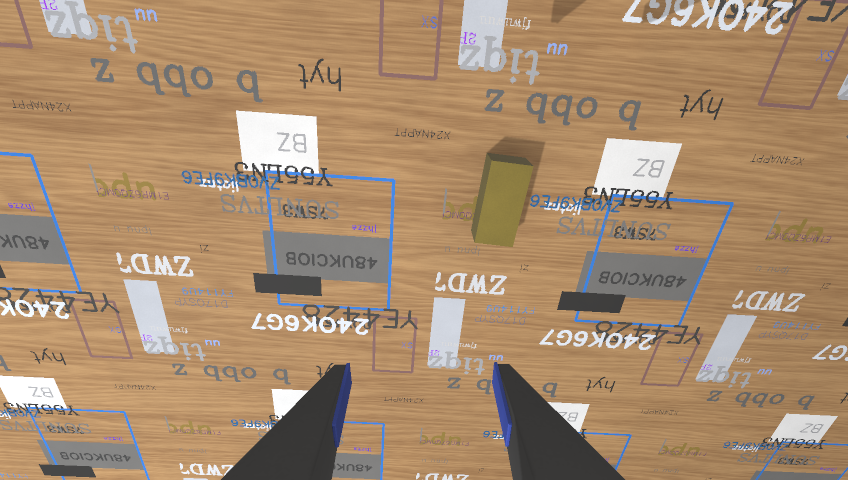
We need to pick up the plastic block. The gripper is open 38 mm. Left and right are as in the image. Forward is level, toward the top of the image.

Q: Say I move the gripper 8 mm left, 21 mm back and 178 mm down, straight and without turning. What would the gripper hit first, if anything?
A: The table
